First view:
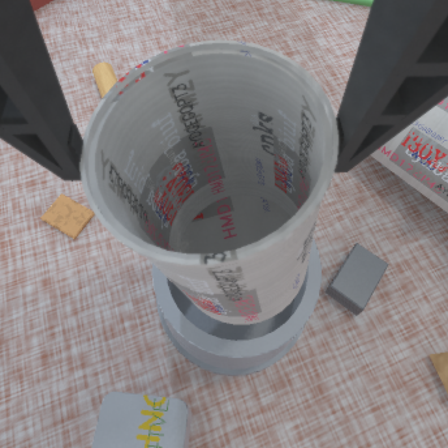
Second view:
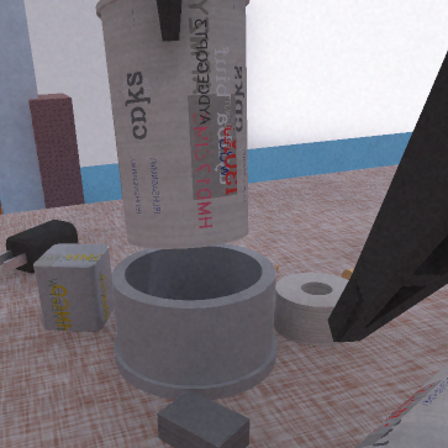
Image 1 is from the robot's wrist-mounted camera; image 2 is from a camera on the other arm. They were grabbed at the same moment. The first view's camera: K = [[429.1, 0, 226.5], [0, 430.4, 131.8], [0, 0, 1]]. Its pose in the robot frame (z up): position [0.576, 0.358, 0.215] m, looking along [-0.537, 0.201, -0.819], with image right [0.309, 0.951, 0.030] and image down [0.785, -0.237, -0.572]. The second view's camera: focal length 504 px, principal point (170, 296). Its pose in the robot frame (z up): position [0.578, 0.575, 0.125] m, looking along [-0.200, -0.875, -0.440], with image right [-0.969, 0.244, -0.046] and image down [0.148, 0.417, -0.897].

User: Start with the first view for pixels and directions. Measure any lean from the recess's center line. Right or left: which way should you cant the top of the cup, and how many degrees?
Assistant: Right, 8 degrees
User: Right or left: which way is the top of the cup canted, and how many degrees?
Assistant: Left, 8 degrees
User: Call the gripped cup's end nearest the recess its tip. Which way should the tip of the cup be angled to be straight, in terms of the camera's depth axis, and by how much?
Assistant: Toward the camera, 4°
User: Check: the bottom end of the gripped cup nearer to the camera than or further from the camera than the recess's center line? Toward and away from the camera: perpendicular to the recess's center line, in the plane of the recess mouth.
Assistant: nearer
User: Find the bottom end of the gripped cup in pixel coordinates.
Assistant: (241, 253)
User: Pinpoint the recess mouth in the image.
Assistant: (237, 262)
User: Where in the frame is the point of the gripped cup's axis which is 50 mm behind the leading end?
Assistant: (225, 200)
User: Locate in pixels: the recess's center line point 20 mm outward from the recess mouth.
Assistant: (239, 245)
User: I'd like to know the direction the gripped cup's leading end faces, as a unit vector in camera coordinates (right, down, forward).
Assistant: [0.12, 0.54, 0.84]
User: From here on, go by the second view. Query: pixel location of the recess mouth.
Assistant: (192, 269)
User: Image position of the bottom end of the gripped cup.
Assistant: (187, 235)
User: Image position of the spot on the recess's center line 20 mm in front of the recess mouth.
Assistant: (191, 224)
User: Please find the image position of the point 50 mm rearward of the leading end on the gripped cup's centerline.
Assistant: (179, 105)
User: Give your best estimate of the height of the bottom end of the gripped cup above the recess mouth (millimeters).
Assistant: 15.5 mm
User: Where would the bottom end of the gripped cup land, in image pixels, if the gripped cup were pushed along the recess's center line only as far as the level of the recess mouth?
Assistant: (188, 270)
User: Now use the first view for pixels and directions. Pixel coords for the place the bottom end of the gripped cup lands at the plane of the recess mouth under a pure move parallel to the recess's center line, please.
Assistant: (239, 266)
